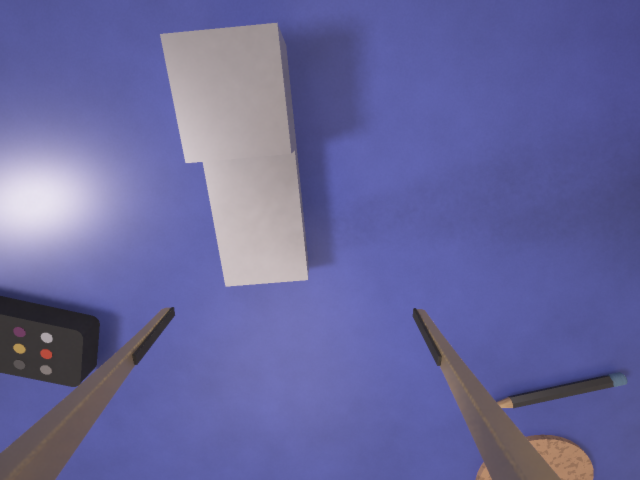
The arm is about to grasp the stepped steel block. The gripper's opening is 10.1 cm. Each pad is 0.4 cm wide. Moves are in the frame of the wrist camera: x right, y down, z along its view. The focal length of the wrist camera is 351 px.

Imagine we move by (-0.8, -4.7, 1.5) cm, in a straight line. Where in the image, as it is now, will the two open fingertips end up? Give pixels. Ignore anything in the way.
(170, 204) and (386, 205)

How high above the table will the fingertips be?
4.2 cm

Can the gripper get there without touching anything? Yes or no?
Yes

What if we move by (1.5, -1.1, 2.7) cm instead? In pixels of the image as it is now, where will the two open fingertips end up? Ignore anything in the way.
(227, 278) and (428, 279)

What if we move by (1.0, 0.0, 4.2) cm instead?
(225, 295) and (410, 296)
